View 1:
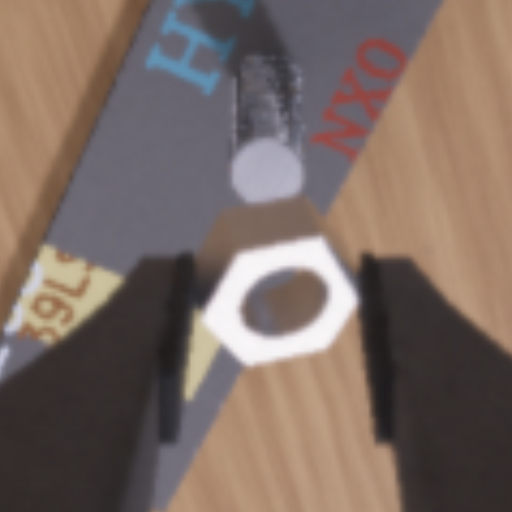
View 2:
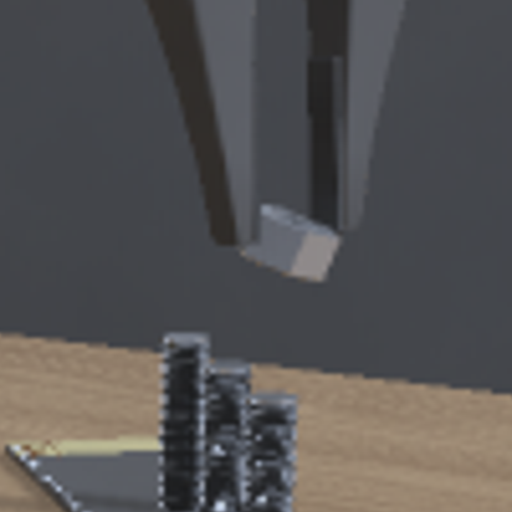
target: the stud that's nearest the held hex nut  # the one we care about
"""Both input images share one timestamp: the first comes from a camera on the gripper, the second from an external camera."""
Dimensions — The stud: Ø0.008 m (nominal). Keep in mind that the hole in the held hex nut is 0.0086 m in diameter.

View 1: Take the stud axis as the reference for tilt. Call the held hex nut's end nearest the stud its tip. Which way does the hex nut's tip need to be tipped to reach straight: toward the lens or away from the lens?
Away from the lens, by 14°.

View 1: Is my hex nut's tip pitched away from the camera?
No.

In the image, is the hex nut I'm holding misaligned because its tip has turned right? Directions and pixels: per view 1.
No

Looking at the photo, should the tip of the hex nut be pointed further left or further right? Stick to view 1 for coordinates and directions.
It should be pointed further right.

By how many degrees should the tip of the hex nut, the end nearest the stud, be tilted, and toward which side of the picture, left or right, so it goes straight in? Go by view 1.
16° to the right
